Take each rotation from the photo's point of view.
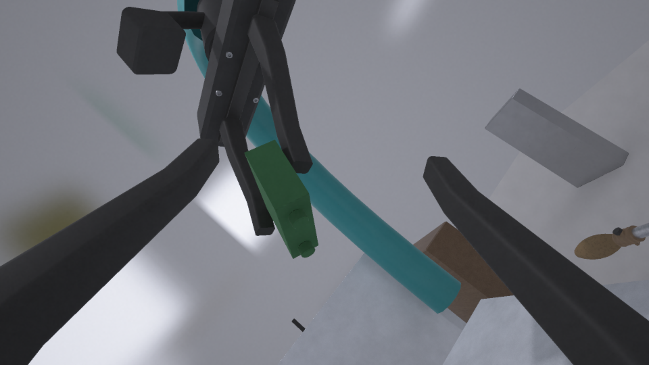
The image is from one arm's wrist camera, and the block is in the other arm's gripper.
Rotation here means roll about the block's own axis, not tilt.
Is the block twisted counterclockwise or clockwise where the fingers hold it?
Counterclockwise

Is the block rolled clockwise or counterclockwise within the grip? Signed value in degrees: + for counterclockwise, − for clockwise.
30

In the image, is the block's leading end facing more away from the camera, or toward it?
Toward
